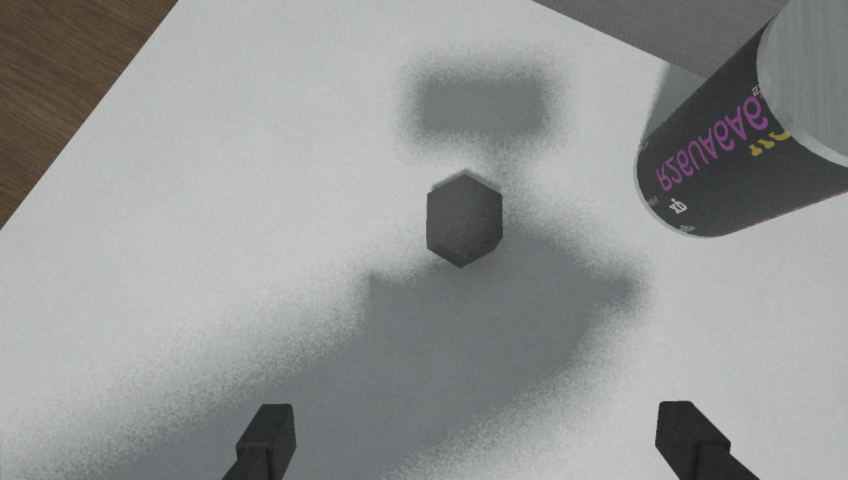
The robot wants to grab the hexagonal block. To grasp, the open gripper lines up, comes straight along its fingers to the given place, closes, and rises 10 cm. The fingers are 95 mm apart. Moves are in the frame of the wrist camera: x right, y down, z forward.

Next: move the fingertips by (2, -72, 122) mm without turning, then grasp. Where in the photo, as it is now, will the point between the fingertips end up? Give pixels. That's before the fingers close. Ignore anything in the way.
(451, 197)

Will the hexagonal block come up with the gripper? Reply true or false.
true

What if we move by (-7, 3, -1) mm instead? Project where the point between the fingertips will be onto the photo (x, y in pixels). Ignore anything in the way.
(446, 438)

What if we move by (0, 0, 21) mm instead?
(466, 396)

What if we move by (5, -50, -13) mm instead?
(502, 233)

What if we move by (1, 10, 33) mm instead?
(466, 415)
